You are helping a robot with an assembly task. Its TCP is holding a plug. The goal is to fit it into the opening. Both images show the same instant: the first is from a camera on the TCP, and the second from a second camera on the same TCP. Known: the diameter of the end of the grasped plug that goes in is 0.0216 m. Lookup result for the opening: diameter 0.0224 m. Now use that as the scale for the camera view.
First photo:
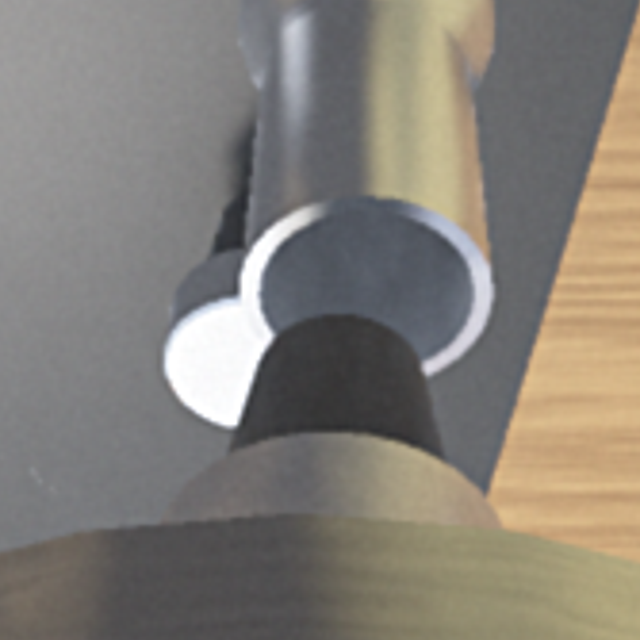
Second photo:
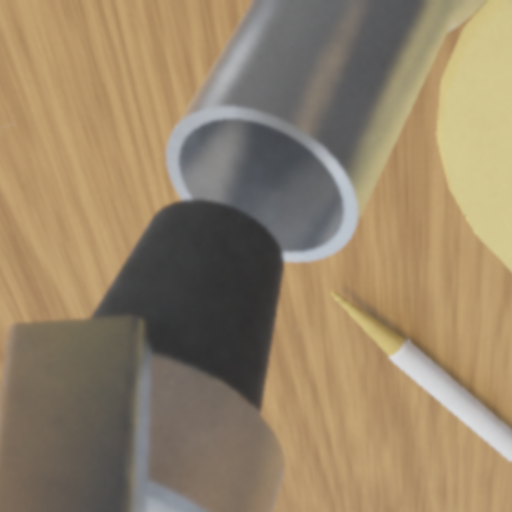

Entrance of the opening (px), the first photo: (366, 296)
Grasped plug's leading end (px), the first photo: (339, 385)
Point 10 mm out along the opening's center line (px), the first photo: (366, 362)
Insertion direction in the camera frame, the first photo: [0.01, -0.79, 0.61]
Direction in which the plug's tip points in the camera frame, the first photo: [0.02, -0.71, 0.70]
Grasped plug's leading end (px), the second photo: (215, 250)
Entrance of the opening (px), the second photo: (260, 189)
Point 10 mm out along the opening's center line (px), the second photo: (229, 246)
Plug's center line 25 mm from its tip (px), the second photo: (151, 422)
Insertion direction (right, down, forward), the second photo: [0.37, -0.80, 0.48]
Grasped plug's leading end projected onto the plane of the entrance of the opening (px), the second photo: (257, 174)
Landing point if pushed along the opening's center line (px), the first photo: (341, 297)
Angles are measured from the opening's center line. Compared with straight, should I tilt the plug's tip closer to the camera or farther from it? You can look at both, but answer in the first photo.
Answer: Closer to the camera.
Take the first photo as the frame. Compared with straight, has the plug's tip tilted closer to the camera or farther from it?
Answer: Farther from the camera.
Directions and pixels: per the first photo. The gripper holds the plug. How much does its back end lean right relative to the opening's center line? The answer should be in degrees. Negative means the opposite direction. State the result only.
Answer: -1
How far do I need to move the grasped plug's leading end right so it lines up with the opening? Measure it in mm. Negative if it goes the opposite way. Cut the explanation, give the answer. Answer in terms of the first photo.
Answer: 3
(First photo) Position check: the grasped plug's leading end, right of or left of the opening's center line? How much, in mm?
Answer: Left, 3 mm
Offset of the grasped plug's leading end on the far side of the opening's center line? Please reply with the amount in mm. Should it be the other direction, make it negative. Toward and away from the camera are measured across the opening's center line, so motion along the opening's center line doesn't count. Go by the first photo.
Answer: 0
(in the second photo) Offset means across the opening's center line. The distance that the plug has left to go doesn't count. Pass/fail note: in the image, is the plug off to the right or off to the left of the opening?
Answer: Off to the left
